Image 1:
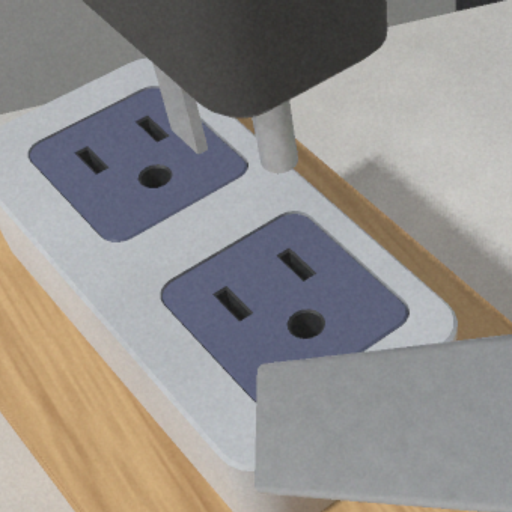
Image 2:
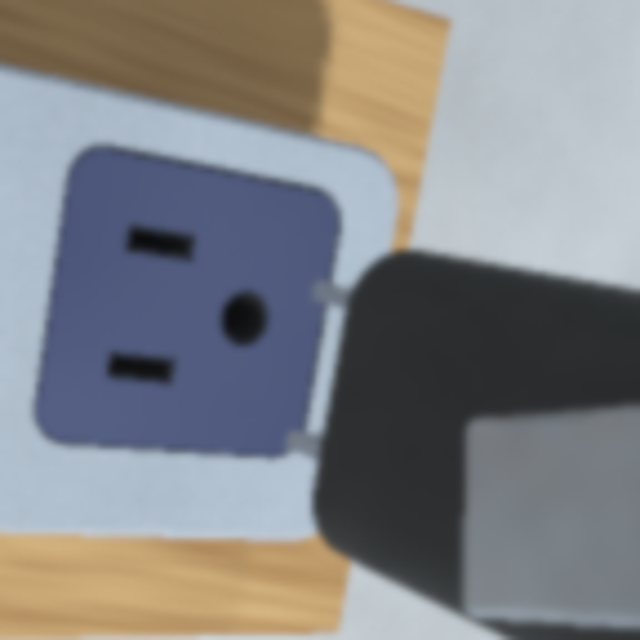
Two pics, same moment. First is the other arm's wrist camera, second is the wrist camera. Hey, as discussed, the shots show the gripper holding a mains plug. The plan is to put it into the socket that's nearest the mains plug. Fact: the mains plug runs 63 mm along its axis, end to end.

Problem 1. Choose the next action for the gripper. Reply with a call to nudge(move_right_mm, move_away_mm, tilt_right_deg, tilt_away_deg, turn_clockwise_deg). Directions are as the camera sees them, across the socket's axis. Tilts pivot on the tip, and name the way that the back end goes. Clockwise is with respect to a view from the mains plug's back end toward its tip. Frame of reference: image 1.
nudge(0.1, 0.1, 0, 0, 0)
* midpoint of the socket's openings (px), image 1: (283, 302)
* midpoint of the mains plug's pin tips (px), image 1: (253, 139)
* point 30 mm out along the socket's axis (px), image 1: (256, 154)
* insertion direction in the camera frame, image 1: [0.01, 0.52, 0.85]
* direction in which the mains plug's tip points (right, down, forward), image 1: [0.02, 0.53, 0.85]
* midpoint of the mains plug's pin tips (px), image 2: (377, 373)
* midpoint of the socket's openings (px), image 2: (195, 312)
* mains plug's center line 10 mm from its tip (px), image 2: (445, 397)
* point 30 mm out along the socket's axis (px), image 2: (361, 367)
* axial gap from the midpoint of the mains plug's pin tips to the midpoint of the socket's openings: 32.5 mm
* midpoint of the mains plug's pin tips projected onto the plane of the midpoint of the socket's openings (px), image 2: (196, 313)
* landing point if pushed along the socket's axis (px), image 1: (283, 302)
